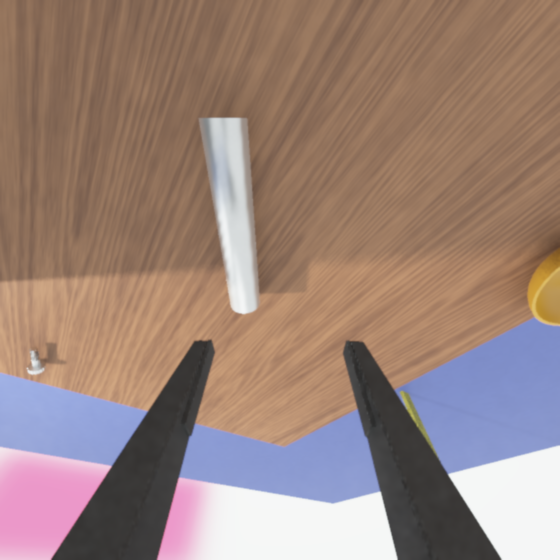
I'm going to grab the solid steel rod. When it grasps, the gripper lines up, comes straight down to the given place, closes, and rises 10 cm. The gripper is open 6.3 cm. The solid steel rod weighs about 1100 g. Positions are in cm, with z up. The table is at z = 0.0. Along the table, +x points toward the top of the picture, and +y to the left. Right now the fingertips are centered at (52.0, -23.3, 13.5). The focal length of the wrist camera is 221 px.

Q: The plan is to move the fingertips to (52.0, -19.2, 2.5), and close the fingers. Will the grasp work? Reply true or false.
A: false
